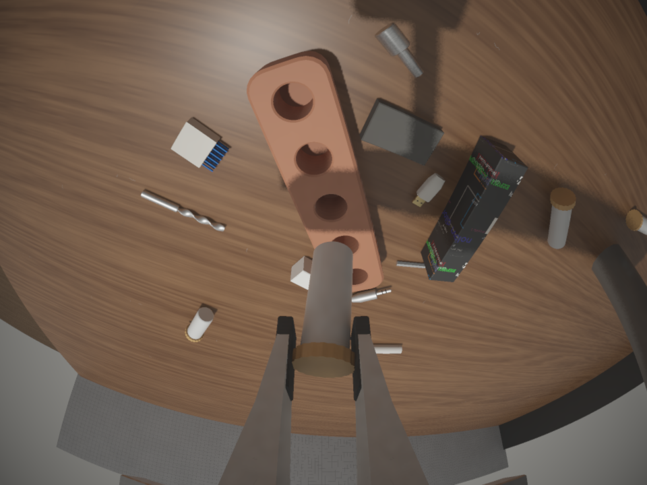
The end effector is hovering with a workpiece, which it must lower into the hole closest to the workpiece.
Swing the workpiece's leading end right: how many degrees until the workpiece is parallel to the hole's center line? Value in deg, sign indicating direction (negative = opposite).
-5

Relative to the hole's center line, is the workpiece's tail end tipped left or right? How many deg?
5° left

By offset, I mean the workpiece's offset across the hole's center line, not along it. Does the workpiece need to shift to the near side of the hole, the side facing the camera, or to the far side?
far

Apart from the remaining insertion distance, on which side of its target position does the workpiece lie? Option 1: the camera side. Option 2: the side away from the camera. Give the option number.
1

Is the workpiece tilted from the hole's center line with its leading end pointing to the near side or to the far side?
Near side

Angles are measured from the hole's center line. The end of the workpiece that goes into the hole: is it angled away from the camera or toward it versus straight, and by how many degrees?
Toward the camera, 2°

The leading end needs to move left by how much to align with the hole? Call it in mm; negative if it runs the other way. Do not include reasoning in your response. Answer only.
0

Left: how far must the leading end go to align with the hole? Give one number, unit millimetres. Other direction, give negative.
0
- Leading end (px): (333, 253)
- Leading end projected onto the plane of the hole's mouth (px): (331, 200)
